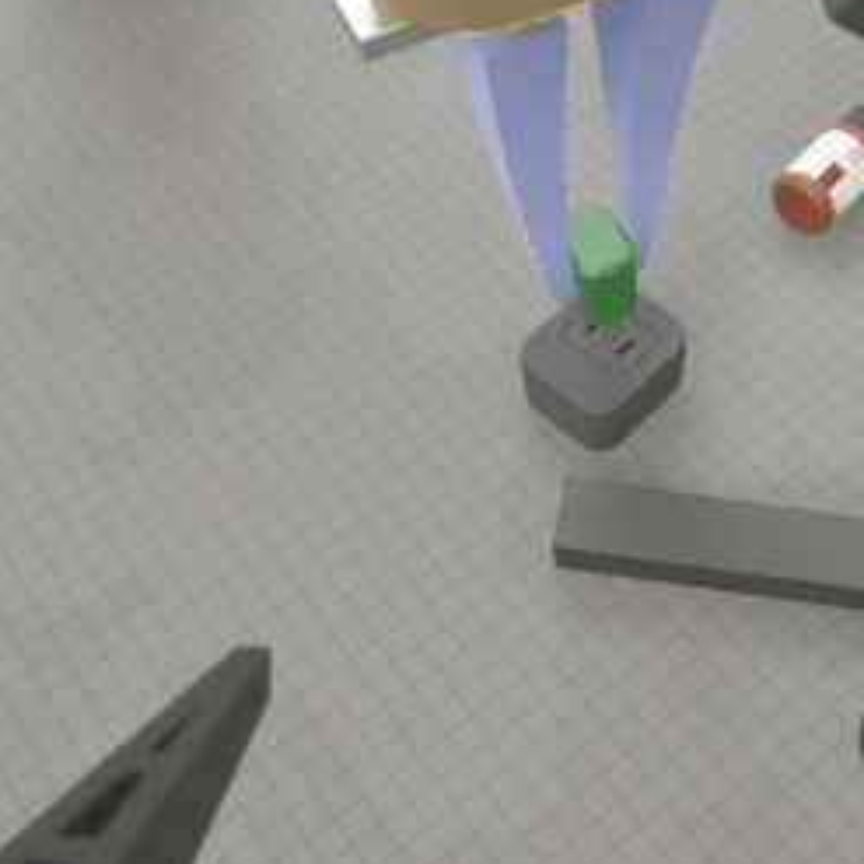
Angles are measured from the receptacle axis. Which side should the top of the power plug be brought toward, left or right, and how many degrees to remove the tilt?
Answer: Right, 2°
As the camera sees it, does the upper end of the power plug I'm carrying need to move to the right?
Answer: Yes
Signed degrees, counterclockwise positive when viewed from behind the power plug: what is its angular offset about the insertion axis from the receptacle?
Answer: -21
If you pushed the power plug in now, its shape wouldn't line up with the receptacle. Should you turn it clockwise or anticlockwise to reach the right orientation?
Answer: Turn it anticlockwise.
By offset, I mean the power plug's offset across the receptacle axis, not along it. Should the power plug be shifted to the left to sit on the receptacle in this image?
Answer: No
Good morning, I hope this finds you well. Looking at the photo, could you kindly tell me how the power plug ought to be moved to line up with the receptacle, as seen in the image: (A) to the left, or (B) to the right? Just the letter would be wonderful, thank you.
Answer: B
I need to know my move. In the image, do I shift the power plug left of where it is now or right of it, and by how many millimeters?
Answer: Right of it, 2.1 mm
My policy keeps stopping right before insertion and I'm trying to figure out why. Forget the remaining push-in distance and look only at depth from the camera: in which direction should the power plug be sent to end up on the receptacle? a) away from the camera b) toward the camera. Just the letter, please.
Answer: a
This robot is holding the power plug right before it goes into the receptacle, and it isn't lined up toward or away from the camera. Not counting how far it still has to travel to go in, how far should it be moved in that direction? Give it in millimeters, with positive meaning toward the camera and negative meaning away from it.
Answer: -3.3 mm
